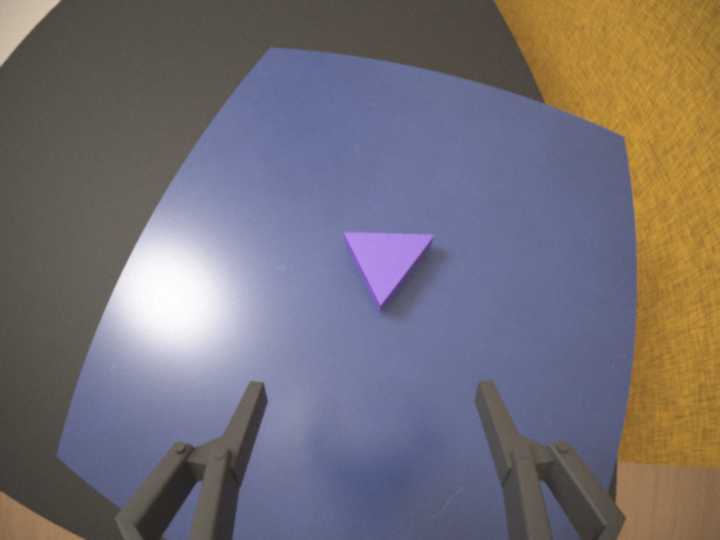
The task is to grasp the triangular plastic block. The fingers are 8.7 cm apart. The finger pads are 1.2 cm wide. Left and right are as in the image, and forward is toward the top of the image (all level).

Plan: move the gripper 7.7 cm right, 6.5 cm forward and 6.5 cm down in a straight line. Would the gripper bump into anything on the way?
No.
